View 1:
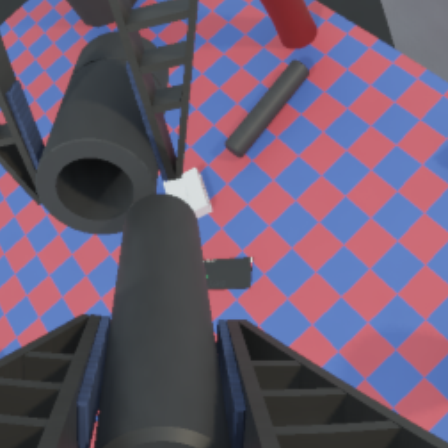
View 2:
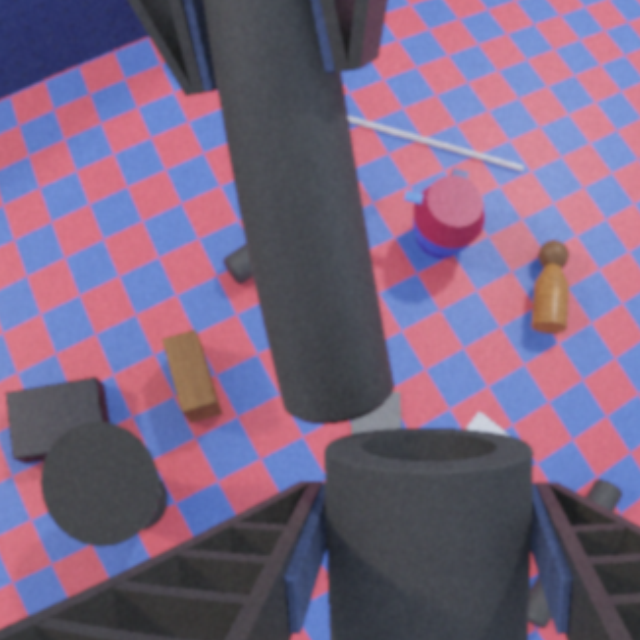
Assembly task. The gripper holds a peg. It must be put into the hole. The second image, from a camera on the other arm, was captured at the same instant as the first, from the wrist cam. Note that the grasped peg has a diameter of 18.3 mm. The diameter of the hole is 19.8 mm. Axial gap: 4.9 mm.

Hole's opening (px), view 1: (94, 190)
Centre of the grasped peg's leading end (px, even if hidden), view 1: (161, 226)
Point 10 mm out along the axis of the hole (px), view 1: (88, 216)
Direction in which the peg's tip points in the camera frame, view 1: [-0.04, -0.17, 0.98]
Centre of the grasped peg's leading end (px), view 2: (340, 400)
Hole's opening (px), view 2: (428, 446)
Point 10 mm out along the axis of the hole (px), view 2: (429, 378)
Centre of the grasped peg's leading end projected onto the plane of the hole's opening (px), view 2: (340, 430)
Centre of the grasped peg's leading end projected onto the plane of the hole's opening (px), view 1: (162, 213)
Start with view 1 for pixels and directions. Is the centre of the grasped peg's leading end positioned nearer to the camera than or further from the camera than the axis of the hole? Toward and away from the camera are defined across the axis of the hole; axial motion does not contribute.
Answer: Further
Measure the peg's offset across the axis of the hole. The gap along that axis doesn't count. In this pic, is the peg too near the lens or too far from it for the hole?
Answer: Too far
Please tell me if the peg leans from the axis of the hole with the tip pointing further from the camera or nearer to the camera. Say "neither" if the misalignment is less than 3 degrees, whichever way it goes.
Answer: Further
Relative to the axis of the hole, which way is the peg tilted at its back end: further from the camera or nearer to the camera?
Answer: Nearer
